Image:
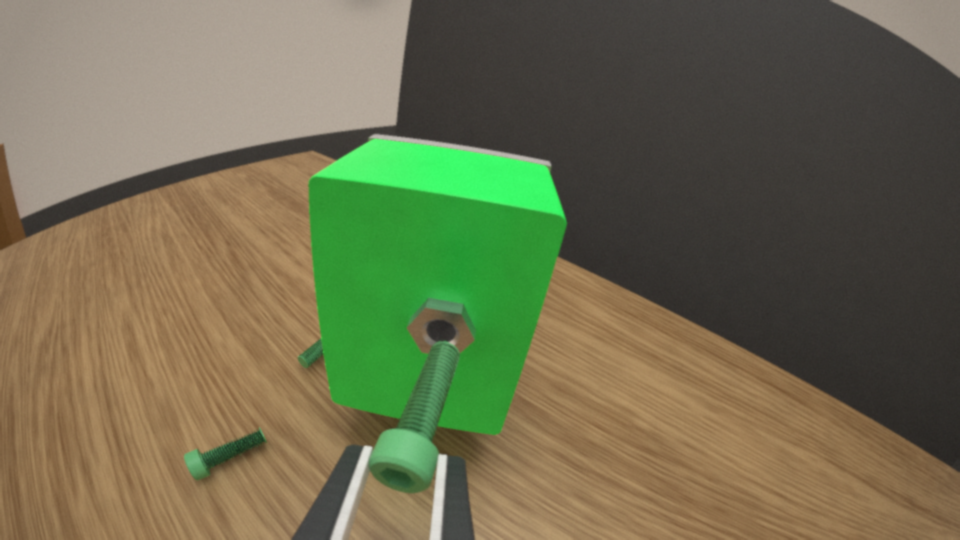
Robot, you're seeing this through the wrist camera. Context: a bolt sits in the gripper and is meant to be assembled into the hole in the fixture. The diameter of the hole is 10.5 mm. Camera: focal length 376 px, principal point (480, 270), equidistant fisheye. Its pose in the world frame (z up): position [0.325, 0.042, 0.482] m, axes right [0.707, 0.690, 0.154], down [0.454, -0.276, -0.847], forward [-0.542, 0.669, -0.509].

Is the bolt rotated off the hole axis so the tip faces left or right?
right

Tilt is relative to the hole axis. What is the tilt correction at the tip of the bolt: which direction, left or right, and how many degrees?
Left, 6°

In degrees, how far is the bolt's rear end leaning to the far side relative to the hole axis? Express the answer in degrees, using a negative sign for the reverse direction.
-2

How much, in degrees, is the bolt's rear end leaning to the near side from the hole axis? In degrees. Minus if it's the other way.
+2

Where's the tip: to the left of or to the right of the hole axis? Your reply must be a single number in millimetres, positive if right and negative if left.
+3.0

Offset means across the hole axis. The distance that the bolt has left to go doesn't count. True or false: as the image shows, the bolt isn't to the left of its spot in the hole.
True

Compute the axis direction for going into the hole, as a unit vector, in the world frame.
[-0.64, 0.77, 0.00]

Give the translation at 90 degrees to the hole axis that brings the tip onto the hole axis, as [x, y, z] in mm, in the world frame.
[-2.4, -2.0, -1.0]

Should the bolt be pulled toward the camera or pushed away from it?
pushed

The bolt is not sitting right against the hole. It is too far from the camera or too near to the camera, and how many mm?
Too near to the camera, by 1.3 mm.

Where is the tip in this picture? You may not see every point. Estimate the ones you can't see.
(445, 352)

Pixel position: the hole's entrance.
(440, 334)

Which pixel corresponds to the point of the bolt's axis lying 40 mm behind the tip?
(407, 452)

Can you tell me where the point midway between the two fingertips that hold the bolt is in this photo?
(405, 457)

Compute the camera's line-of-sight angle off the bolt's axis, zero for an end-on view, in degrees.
42 deg

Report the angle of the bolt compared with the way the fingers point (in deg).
18 deg

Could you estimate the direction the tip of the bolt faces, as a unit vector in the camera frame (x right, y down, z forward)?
[0.17, -0.45, 0.88]

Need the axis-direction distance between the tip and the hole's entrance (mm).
9.7 mm

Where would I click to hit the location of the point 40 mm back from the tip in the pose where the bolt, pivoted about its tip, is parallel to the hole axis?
(422, 459)

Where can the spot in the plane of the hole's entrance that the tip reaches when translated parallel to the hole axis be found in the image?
(449, 333)
